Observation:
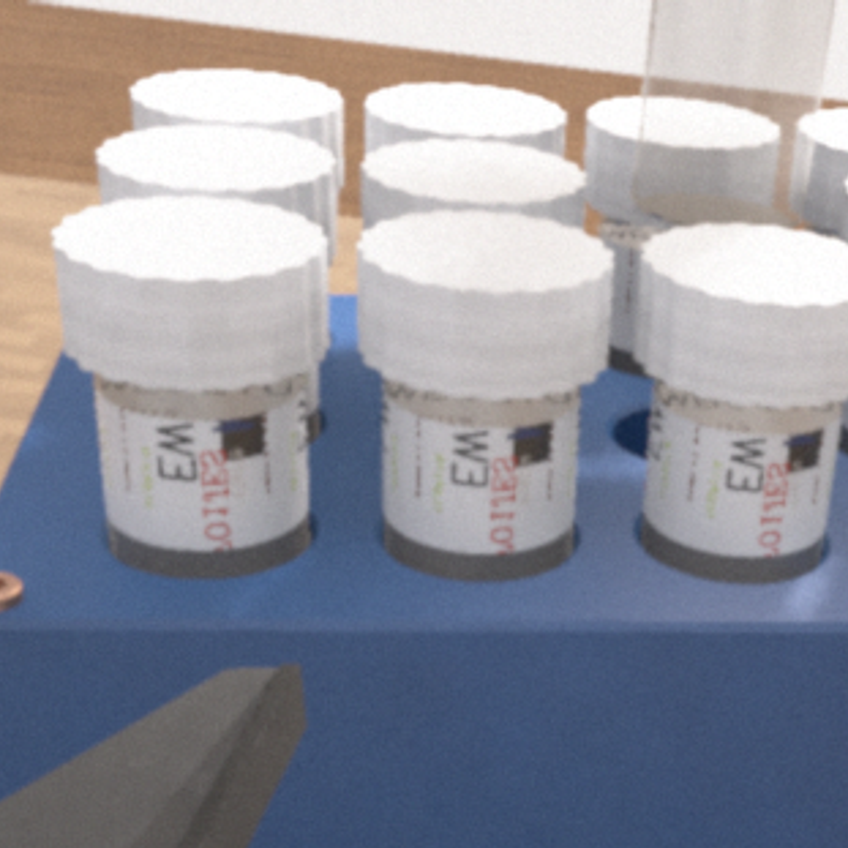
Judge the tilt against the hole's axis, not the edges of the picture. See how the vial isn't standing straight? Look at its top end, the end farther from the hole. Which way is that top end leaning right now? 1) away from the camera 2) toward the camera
1
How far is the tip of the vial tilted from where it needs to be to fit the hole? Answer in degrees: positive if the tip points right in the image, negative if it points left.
-2°
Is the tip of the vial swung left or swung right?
It's swung left.
